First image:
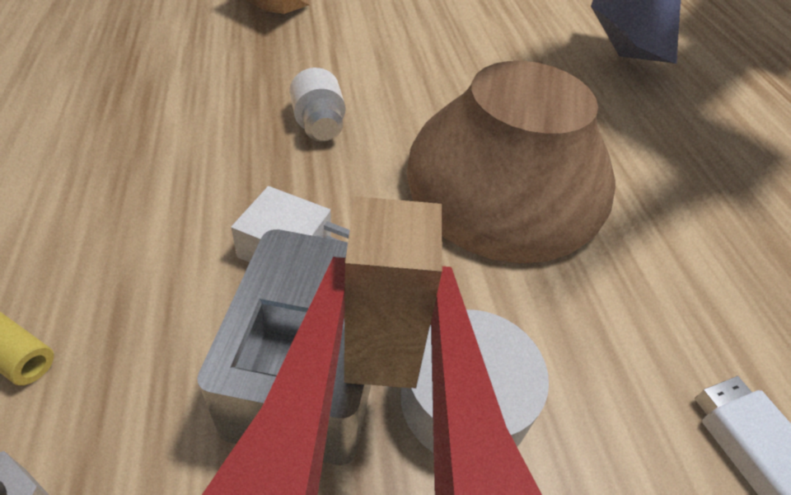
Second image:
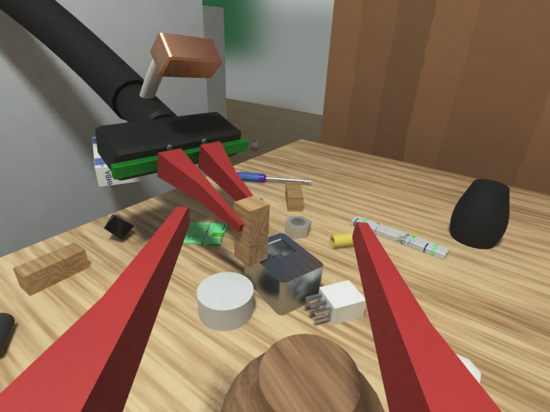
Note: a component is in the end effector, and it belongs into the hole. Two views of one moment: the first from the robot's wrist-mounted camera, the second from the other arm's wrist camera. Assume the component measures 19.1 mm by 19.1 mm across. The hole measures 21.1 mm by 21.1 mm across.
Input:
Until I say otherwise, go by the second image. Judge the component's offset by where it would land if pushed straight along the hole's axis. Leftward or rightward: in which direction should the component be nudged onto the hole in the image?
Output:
Rightward
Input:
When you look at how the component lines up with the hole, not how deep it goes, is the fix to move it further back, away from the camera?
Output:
Yes
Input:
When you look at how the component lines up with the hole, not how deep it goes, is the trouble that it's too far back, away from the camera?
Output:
No
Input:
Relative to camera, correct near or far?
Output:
Far
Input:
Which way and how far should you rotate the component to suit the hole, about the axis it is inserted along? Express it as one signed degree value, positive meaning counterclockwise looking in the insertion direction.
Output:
-7°
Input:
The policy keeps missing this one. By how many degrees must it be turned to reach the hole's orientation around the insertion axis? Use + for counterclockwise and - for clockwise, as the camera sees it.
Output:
-7°
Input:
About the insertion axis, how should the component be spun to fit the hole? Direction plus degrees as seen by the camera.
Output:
CW 7°
